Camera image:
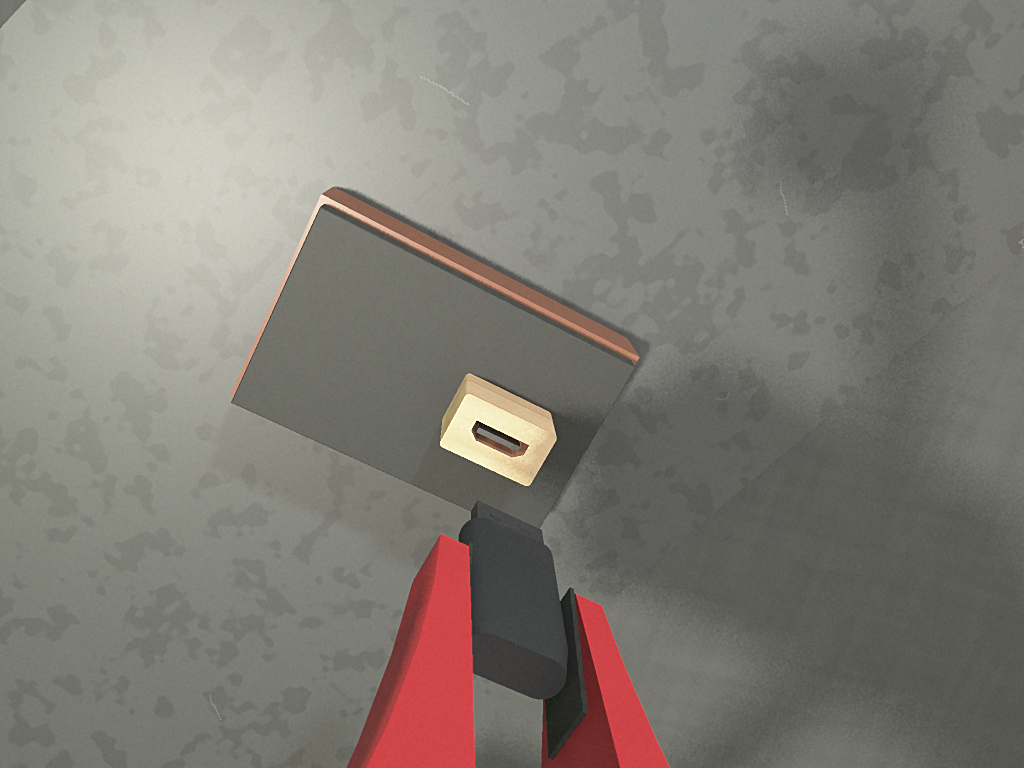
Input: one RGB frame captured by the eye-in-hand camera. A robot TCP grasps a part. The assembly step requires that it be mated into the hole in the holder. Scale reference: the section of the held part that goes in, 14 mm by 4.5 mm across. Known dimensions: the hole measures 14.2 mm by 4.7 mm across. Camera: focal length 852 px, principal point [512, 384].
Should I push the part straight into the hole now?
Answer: Yes. It's lined up and straight, so slide it straight in.

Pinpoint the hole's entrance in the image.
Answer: [498, 441]

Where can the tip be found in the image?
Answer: [504, 523]

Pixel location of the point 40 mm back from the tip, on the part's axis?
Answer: [512, 650]

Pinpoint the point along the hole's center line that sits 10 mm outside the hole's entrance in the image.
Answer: [499, 457]

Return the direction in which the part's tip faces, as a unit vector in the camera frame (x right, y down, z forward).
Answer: [-0.04, -0.31, 0.95]

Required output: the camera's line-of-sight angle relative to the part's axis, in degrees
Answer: 28 degrees

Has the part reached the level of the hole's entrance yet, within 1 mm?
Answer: No

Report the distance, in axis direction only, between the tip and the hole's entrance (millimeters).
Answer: 42 mm

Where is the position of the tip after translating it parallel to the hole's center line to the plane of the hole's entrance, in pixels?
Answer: [498, 440]

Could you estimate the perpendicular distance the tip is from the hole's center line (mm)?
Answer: 0 mm
